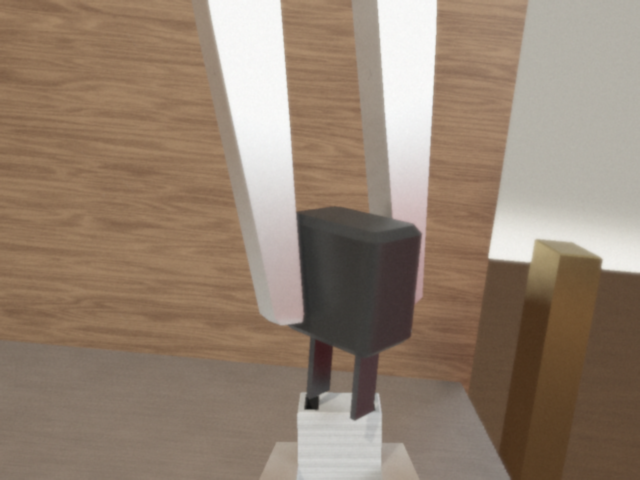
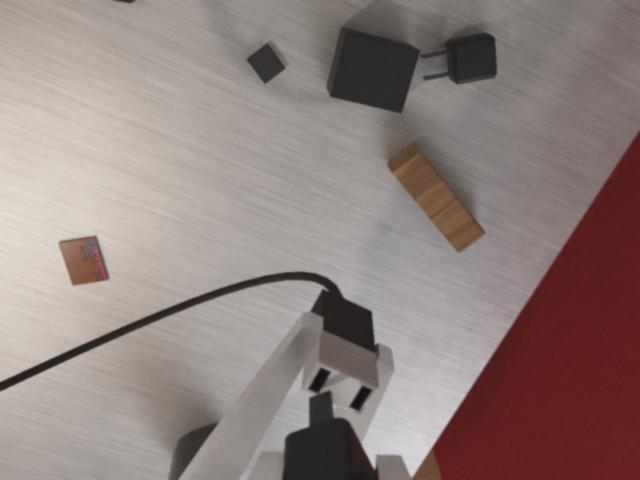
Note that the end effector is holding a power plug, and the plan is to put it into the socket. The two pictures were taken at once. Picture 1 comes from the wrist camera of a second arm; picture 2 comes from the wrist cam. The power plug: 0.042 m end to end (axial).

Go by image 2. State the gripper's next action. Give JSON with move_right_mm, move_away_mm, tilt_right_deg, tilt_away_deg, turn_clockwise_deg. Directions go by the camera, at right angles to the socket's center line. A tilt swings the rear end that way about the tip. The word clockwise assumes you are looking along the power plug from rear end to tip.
{"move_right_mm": 2.8, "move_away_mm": -5.7, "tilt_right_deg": -3, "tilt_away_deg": -3, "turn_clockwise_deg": -41}

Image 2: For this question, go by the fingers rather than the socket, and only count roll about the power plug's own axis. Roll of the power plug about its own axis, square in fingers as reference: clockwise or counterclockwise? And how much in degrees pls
counterclockwise, 23.4°

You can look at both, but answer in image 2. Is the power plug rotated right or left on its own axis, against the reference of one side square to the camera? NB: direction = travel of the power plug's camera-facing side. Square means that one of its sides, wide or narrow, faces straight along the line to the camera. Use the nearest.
left

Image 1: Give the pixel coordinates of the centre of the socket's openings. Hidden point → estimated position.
(339, 402)

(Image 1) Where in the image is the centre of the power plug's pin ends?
(339, 405)

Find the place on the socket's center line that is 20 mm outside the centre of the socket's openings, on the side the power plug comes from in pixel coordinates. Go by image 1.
(339, 319)

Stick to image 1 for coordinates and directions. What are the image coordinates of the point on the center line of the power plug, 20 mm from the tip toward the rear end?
(346, 319)

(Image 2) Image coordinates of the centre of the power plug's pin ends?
(329, 411)

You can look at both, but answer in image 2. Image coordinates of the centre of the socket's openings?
(340, 389)

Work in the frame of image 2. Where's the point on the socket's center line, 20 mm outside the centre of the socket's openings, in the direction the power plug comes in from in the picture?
(340, 437)

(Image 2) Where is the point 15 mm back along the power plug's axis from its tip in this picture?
(331, 450)

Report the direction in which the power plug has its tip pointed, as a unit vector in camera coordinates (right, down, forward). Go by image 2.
[-0.02, -0.43, 0.90]

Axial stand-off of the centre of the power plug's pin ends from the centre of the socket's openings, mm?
2 mm

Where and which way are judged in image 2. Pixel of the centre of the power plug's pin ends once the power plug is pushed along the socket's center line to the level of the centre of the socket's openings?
(329, 406)

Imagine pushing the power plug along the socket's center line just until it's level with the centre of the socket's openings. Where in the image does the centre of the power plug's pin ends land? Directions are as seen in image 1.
(339, 415)

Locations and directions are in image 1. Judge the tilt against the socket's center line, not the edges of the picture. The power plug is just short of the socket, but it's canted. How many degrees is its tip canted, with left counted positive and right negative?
+4.2°

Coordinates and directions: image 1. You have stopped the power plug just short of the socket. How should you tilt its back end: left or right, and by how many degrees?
Left, 4.2°
